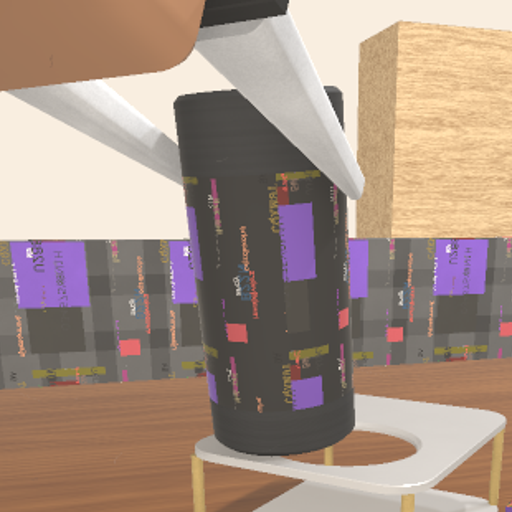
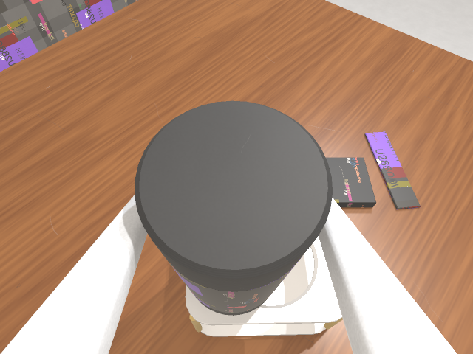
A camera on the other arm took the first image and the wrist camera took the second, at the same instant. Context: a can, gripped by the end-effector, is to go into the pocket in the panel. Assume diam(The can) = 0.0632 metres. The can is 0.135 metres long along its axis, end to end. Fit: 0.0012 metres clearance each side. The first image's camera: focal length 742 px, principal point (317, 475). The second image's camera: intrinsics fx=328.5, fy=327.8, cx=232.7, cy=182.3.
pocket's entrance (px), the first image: (343, 441)
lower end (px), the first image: (285, 429)
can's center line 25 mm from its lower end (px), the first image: (280, 376)
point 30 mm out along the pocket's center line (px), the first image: (344, 374)
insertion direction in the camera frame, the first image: [0.00, 0.95, 0.33]
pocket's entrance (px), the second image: (268, 257)
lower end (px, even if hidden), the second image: (232, 266)
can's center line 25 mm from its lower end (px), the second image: (232, 257)
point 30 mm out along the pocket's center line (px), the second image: (272, 240)
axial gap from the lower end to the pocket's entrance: 4 mm
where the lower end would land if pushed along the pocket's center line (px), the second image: (232, 267)
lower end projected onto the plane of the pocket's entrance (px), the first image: (285, 437)
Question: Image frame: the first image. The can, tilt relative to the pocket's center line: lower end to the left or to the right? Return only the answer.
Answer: right
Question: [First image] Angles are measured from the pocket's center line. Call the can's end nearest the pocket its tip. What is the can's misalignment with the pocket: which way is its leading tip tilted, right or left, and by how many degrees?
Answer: Right, 3 degrees
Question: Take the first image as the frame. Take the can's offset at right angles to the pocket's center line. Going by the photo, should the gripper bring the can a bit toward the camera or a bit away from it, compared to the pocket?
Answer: A bit toward the camera, 6 mm.
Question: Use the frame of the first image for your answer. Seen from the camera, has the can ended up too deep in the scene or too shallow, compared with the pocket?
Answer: Too deep
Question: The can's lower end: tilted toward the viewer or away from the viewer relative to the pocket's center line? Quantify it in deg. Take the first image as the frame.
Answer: 6° away
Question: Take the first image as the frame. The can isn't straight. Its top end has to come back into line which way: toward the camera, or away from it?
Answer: away
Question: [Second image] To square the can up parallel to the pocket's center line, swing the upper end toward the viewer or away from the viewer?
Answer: away
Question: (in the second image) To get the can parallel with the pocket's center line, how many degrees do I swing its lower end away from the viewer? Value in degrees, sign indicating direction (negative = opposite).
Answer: -7
